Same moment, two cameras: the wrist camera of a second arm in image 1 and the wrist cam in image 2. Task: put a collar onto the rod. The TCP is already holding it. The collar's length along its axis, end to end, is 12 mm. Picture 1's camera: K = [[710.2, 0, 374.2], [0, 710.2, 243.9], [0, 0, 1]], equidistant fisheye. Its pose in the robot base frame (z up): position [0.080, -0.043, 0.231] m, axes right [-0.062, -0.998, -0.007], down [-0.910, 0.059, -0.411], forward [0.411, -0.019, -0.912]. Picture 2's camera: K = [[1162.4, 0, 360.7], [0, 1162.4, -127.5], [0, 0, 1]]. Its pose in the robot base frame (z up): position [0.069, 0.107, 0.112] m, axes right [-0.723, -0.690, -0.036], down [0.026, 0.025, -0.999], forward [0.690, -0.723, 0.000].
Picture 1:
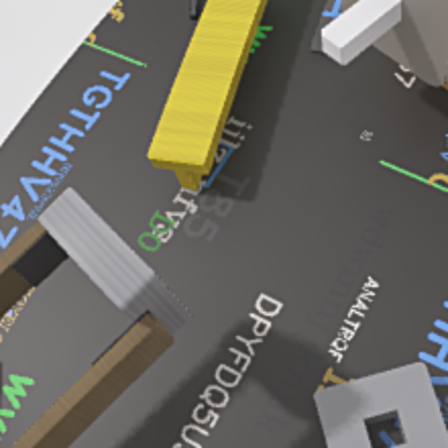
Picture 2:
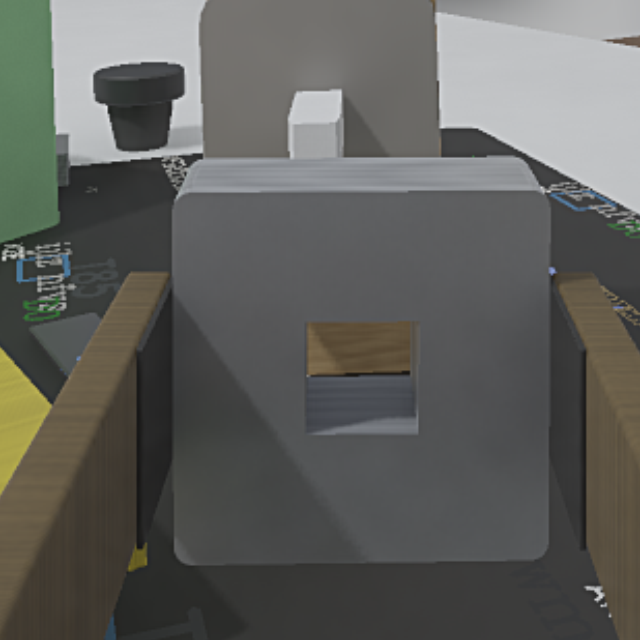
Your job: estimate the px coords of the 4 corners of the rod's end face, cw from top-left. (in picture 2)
x=292, y=124, x=335, y=122, x=337, y=165, x=294, y=167
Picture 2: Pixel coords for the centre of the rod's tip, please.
x=314, y=144
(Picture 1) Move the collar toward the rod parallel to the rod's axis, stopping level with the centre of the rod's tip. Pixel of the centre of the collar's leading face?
x=350, y=63
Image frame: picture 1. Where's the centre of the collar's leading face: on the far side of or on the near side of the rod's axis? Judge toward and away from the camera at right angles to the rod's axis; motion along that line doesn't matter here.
Near side
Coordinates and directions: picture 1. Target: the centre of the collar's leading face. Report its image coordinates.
x=133, y=253
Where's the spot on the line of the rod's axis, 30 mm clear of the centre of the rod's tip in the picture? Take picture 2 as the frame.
x=307, y=190
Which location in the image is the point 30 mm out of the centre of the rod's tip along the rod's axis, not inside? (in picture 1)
x=258, y=109
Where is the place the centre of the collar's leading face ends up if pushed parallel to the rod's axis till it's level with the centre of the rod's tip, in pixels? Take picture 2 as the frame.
x=360, y=142
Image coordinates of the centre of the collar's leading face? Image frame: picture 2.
x=359, y=325
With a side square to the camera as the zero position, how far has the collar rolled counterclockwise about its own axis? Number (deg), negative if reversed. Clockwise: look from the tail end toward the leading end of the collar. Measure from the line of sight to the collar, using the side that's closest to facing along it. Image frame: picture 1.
28
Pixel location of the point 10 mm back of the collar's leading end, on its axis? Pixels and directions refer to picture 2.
x=361, y=368
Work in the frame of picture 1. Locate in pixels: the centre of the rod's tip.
x=331, y=49
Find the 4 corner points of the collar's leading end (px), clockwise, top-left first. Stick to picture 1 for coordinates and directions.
x=68, y=184, x=157, y=274, x=194, y=317, x=114, y=237
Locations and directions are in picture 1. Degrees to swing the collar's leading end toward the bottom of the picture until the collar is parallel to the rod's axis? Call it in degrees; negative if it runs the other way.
2
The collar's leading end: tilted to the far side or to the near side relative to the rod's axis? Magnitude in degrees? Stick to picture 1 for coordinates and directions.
Near side, 1°
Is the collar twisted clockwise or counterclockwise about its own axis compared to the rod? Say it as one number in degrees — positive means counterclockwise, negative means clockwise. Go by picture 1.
-2
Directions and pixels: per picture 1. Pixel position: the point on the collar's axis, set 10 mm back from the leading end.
x=106, y=280
